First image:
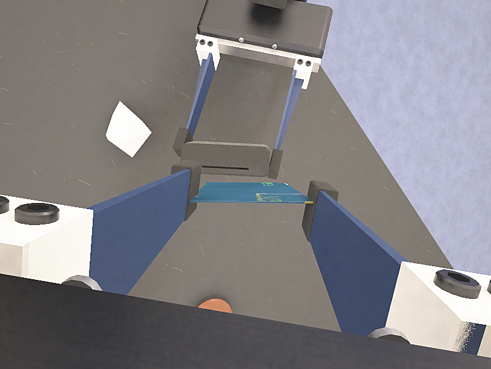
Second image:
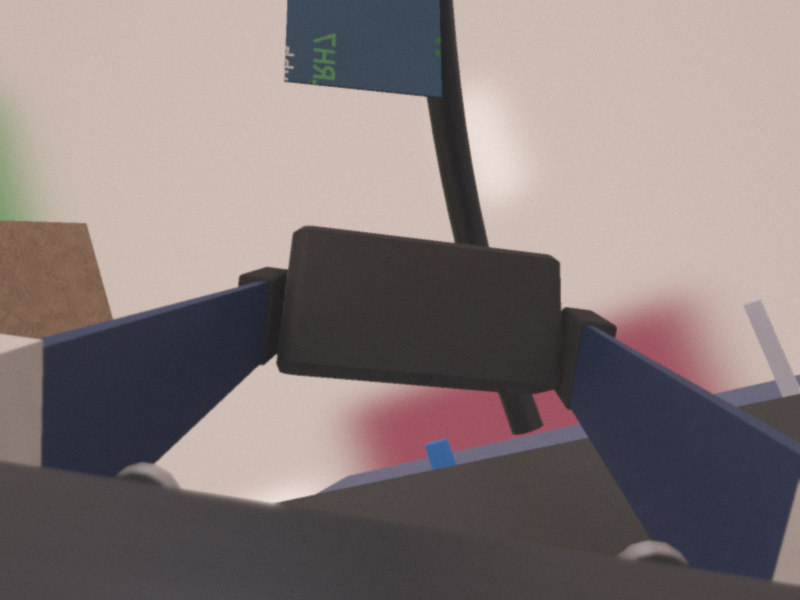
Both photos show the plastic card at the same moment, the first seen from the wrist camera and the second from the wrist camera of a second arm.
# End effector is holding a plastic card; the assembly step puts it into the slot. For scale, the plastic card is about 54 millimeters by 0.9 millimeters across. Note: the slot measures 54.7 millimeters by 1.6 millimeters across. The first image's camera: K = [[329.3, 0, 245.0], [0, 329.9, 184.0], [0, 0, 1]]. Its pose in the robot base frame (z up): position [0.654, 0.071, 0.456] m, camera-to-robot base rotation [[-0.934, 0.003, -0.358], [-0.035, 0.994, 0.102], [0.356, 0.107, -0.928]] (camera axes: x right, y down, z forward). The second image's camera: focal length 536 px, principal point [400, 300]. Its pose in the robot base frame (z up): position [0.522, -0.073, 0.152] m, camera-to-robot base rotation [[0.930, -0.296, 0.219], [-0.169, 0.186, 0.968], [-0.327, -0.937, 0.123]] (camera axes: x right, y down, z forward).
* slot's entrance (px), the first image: [217, 167]
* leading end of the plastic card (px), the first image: [246, 183]
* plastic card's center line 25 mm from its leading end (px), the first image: [247, 187]
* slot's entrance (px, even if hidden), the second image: [439, 263]
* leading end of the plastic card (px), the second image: [364, 90]
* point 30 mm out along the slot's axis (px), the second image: [443, 177]
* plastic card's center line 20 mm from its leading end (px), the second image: [365, 37]
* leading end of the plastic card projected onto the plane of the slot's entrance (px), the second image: [349, 254]
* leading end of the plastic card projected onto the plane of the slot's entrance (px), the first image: [249, 171]
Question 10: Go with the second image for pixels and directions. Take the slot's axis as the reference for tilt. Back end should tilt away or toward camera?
away
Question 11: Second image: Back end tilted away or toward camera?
toward
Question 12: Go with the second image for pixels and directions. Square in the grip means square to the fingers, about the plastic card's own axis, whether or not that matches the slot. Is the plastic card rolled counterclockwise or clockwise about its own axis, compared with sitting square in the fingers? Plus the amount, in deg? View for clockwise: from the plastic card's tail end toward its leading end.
counterclockwise, 8°
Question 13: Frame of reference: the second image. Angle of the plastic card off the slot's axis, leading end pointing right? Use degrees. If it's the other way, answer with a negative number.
4
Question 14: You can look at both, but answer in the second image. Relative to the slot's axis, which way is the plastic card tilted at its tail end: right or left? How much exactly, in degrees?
left, 4°
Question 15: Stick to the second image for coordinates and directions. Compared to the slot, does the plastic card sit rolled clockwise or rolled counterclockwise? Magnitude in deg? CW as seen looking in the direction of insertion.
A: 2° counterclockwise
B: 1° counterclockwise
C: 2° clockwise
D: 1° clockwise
A
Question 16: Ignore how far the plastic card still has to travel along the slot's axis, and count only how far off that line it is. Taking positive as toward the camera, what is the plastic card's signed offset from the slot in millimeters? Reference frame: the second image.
+2 mm
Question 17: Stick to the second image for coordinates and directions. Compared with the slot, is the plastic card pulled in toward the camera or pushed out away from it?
Pulled in
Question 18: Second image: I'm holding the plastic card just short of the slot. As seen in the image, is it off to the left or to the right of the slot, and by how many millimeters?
To the left, 28 mm
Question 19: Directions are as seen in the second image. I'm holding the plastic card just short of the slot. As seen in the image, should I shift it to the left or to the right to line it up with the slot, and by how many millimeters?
To the right, 28 mm
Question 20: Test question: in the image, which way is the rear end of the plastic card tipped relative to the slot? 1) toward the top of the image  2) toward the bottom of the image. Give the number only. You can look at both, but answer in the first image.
1
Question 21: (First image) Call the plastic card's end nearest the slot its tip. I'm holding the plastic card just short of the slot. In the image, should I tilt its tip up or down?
Up
